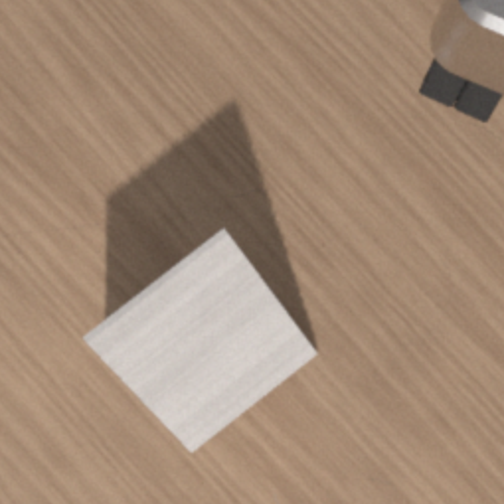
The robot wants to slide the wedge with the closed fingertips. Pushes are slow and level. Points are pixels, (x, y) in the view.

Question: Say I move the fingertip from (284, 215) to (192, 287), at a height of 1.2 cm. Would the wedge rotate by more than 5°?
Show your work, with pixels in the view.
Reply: In the view, it goes mostly left.
The center of mass is at (194, 328).
The push's line passes above the center of mass.
Pushing left, above the center of mass, turns it counterclockwise.
Answer: Yes.
